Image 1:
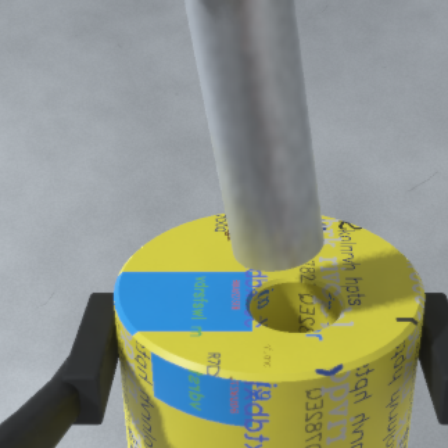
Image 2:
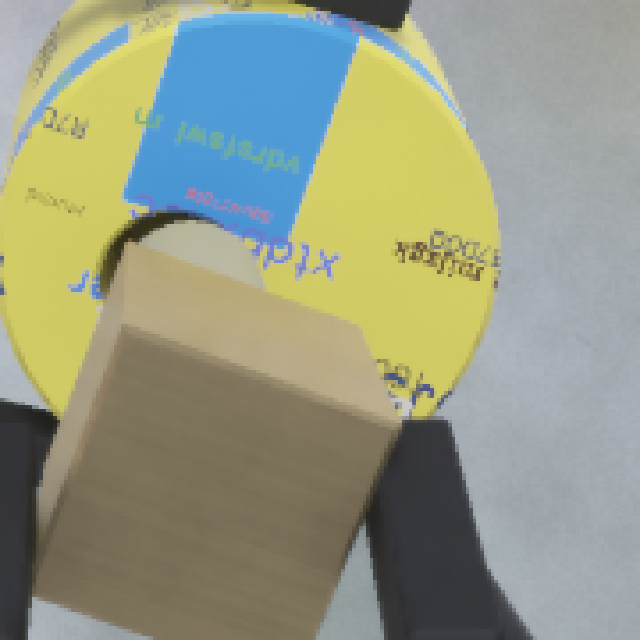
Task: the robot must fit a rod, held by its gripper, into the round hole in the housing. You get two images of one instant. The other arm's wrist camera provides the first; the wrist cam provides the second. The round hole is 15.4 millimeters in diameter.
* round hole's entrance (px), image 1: (295, 303)
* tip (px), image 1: (278, 244)
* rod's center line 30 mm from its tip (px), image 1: (250, 71)
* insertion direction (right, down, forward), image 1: [0.00, 0.82, 0.58]
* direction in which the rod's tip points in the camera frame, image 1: [0.15, 0.78, 0.61]
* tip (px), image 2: (190, 294)
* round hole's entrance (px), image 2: (172, 284)
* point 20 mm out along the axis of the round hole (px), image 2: (174, 348)
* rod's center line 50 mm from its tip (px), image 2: (200, 396)
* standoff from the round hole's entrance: 10.9 mm
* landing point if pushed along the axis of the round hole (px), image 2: (189, 260)
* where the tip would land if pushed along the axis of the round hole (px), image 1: (277, 301)
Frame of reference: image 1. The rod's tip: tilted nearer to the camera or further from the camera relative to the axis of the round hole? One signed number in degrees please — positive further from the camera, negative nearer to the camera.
3
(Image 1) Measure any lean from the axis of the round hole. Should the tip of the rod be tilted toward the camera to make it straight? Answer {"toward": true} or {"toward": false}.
{"toward": true}
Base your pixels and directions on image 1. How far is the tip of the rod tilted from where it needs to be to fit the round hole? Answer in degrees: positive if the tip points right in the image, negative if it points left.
+8°
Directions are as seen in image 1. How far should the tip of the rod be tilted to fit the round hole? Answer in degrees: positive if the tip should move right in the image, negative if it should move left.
-8°
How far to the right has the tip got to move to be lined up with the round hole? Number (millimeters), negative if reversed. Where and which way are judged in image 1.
3.1
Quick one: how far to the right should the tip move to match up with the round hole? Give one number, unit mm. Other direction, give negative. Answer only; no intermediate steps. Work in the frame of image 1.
3.1
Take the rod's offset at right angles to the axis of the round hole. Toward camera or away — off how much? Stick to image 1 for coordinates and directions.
0.7 mm away from the camera.
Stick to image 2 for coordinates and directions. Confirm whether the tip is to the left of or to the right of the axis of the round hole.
right
